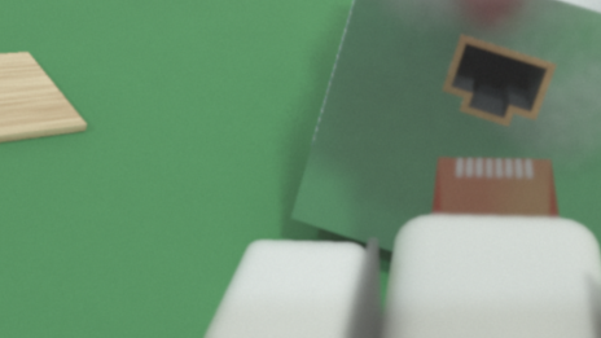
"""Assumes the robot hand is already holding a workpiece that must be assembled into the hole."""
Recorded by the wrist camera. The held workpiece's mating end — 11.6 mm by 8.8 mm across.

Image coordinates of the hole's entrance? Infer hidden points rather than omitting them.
(498, 77)
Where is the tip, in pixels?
(494, 184)
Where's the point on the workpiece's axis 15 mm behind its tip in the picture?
(495, 274)
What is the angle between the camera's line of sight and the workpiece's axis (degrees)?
31
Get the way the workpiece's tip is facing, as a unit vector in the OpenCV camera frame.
[0.14, -0.31, 0.94]
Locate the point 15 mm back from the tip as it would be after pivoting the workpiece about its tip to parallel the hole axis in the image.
(495, 268)
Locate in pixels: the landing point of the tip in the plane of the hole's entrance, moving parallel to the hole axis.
(492, 71)
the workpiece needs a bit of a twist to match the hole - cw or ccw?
cw
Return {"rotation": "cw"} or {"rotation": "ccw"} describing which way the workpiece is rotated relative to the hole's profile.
{"rotation": "ccw"}
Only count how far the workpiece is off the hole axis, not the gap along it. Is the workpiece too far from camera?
No
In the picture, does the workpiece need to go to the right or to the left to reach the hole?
It needs to go to the right.
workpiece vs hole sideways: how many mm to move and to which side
0.8 mm, right
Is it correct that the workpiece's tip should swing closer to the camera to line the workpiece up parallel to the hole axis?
No
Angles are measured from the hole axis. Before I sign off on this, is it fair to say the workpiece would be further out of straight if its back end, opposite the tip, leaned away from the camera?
Yes
